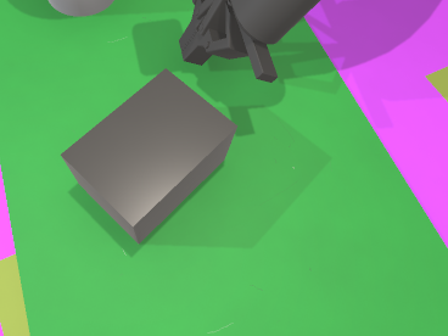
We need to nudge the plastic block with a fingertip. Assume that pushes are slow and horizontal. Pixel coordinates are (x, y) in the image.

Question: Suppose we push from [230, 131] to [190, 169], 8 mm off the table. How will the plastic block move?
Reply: It slides, and turns clockwise by about 25° (seen from above).
